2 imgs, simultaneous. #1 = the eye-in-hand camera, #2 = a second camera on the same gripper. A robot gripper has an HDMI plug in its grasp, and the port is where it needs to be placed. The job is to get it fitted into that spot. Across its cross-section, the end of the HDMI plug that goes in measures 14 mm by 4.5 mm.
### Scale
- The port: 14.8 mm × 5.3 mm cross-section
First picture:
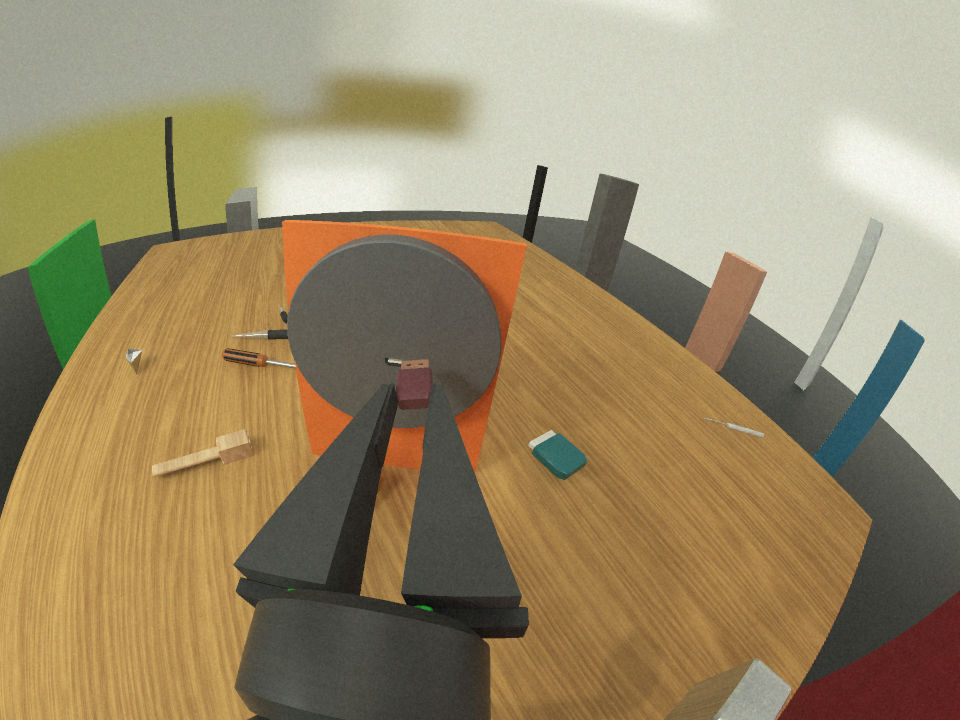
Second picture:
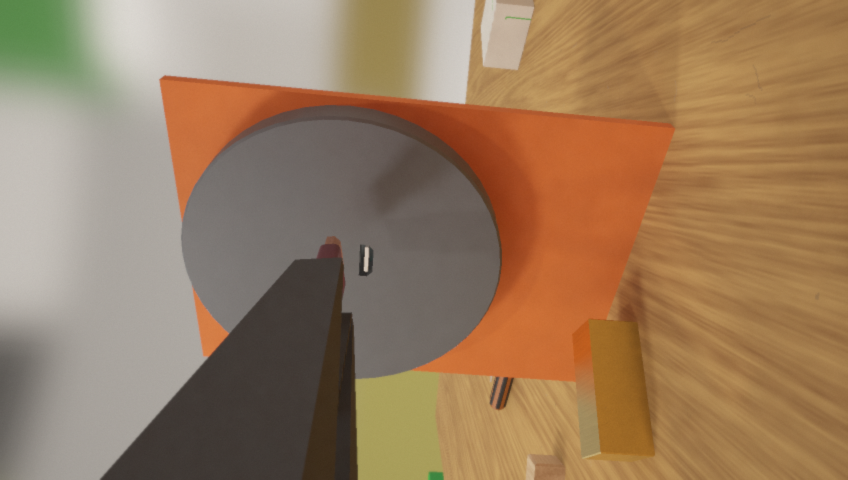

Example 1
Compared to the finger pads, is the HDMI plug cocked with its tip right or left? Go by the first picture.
Left

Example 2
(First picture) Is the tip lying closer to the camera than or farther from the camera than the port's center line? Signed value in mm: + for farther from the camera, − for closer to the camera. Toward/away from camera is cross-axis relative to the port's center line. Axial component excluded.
-11.6

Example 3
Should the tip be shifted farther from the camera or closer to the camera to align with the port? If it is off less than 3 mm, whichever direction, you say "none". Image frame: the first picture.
Farther

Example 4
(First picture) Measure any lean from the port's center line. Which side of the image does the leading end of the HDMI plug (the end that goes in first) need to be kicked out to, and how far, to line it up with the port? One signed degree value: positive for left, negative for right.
-6°

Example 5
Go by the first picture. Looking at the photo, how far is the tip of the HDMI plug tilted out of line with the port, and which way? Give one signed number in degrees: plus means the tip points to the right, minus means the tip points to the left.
-6°

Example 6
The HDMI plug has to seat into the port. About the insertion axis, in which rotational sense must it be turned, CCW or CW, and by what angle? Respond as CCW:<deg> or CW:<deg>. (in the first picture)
CW:9

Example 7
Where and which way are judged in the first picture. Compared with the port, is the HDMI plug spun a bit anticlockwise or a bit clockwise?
anticlockwise
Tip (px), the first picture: (415, 363)
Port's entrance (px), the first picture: (397, 363)
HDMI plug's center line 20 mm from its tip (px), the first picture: (414, 387)
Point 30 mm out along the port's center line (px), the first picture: (388, 397)
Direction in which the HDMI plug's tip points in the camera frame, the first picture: [-0.12, -0.58, 0.81]
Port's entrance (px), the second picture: (366, 260)
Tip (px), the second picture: (336, 253)
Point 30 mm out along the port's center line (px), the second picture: (358, 311)
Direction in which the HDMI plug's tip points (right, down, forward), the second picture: [-0.02, -0.46, 0.89]
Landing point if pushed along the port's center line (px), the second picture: (340, 234)
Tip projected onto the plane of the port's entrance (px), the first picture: (417, 350)

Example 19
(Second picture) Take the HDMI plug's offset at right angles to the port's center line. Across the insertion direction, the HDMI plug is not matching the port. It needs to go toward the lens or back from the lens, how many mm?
Back from the lens, 9.7 mm.

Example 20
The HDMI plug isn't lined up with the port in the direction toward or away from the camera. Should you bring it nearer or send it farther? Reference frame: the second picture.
Farther
